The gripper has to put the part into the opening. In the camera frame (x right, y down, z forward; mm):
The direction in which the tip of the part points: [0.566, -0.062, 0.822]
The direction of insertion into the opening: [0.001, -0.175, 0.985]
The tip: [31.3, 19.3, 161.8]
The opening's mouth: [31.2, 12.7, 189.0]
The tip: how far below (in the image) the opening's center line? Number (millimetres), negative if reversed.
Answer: 1.7

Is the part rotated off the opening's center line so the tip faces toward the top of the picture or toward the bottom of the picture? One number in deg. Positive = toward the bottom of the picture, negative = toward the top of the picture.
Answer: 5

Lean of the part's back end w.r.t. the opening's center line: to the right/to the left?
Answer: Left
